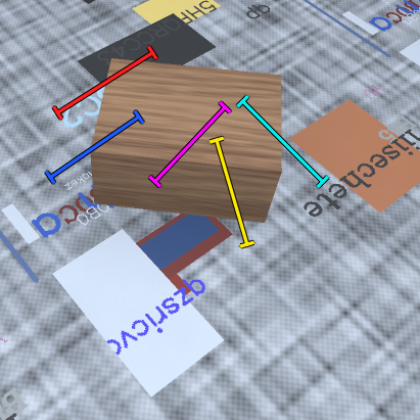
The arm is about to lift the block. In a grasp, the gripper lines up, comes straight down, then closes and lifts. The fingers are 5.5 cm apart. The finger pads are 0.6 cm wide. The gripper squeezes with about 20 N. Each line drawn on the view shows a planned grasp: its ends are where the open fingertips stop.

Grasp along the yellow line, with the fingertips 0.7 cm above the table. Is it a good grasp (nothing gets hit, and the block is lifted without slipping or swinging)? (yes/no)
no
